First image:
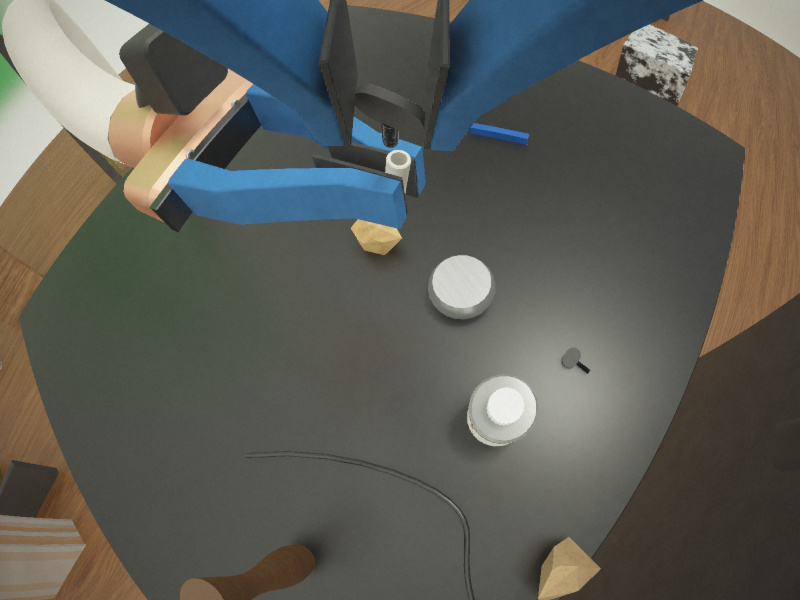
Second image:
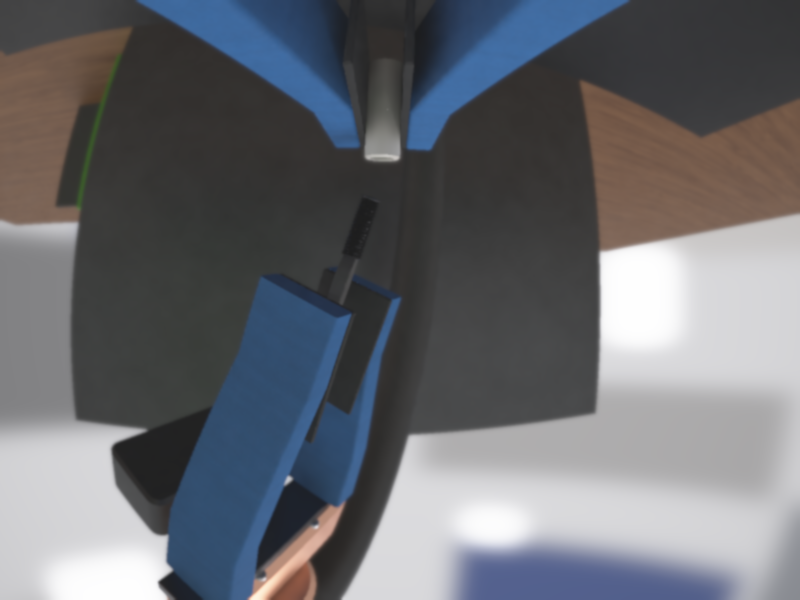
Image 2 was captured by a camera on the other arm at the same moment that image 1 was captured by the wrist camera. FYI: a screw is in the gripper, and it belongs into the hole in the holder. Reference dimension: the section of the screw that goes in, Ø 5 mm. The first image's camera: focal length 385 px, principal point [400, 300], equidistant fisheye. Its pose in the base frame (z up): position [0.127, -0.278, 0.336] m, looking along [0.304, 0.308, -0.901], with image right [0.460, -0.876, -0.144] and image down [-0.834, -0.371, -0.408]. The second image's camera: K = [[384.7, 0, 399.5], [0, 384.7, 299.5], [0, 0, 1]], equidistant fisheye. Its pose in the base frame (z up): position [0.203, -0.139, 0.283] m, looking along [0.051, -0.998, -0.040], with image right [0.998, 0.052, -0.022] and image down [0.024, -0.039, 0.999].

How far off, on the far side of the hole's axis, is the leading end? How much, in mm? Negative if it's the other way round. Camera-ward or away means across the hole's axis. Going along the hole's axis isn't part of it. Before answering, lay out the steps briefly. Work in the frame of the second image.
The second image: leading end at [371, 197], hole at [382, 158]
The first image: leading end at [390, 141], hole at [398, 158]
Let g be the gap along the axis, d the offset away from the second image's camera, and s the offset to the right in the second image
s ≈ -2.2 mm
In the second image it looks 8.9 mm out along the axis: 0.99 g + 0.15 d = 8.9
In the first image it looks -3.3 mm across the axis (right is positive): 0.92 d + 0.39 s = -3.3
Solving: g = 9.4 mm, d = -2.7 mm
Final answer: -2.7
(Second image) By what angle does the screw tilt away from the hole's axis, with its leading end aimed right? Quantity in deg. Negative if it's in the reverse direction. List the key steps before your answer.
Leading end at [371, 197]
20 mm back along its center line: [343, 277]
If it were straight, that would be at [369, 283]
The difference has a component of 25.5 px left
At about 4.24 px/mm, that's 25.5 / 4.24 = 6.0 mm
Its tail end leans asin(6.0 / 20) = 17° that way, so its leading end points right
Final answer: 17
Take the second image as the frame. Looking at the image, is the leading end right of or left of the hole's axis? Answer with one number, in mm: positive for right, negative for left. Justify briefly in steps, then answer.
Leading end at [371, 197], hole at [382, 158]
Gap along the axis ≈ 9.4 mm
Pushed straight in, it lands at [372, 156]
Its miss has a component of 9.5 px left
Scale that way ≈ 4.34 px/mm
Offset = 9.5 / 4.34 = 2.2 mm
Final answer: -2.2
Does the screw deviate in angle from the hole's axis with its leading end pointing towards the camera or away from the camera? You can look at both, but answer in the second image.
towards
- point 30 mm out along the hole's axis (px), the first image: [408, 91]
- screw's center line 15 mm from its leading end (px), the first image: [390, 120]
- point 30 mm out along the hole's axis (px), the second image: [378, 284]
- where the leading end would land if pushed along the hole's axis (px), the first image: [388, 159]
